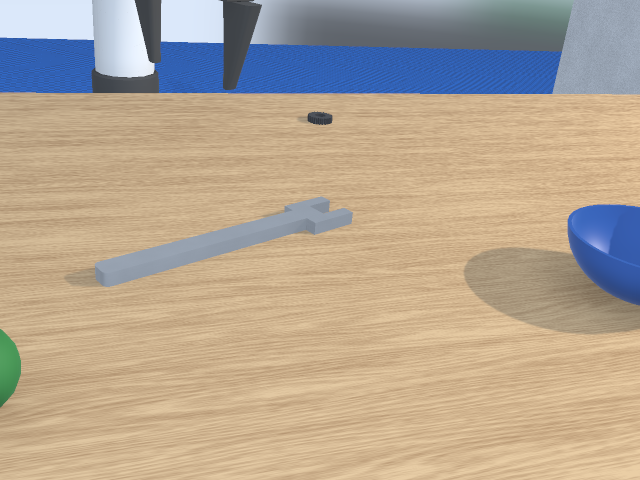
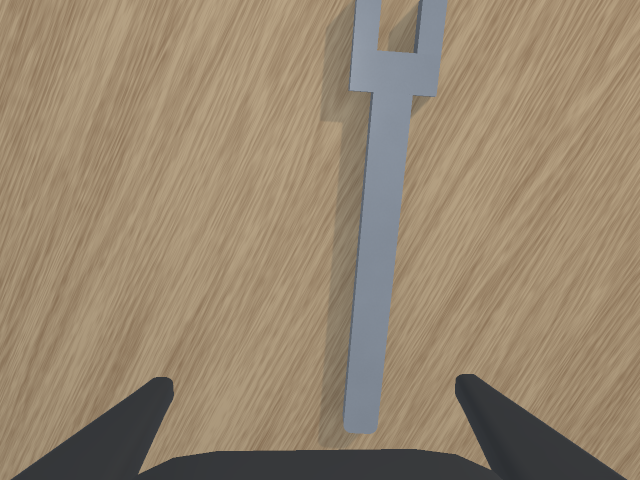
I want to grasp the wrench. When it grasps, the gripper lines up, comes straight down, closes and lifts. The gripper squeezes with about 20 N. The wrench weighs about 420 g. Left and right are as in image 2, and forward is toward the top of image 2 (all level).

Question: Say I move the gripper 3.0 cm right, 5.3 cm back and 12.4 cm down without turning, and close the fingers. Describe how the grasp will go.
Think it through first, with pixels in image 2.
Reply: Open fingertips: [290, 361] and [446, 359]
Their height above the table: 0.7 cm
Way in: clear.
The fingers overlap it by 0.4 cm from their tips.
Width at the pads: 1.8 cm
Once gripped, the pads press on it head-on.
Weight: about 420 g
Center of mass: [379, 213], 8.2 cm horizontally from the middle of where it's gripped
That's more twist than the pads can resist.
Answer: It swings in the fingers, since they grip too far from its center of mass.
